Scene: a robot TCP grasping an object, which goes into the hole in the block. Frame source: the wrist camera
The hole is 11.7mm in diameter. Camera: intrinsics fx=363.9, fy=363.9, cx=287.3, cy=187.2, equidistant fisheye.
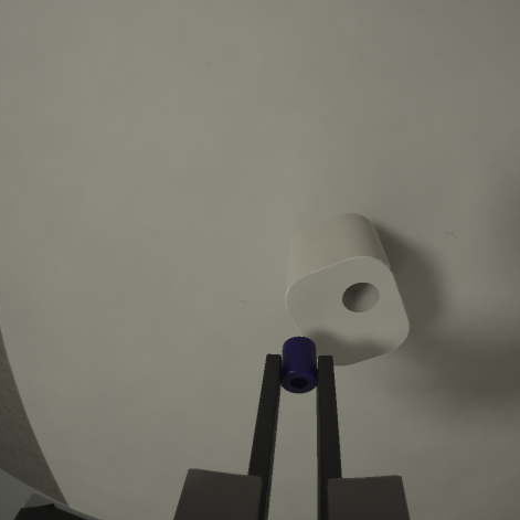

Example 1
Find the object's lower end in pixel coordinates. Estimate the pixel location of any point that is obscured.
(299, 348)
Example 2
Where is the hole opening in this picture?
(360, 297)
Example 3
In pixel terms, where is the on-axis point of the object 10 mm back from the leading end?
(299, 371)
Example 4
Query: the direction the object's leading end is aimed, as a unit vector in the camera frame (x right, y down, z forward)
[0.03, -0.32, 0.95]
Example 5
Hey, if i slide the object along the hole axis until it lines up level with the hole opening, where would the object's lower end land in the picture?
(299, 332)
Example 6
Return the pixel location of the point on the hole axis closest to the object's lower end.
(364, 312)
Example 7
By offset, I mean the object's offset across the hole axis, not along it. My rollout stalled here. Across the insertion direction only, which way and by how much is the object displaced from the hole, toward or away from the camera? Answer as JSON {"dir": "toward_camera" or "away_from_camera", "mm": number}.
{"dir": "away_from_camera", "mm": 12}
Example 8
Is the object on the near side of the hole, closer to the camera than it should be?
No
